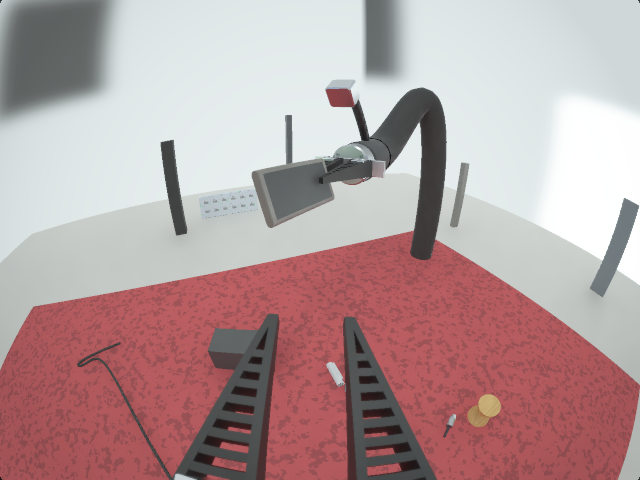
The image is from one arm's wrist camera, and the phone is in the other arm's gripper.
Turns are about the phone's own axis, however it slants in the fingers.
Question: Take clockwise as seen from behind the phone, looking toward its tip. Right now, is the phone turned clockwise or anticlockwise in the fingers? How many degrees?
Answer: 19° clockwise

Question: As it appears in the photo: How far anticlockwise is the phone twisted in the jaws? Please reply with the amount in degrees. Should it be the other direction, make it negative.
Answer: 19
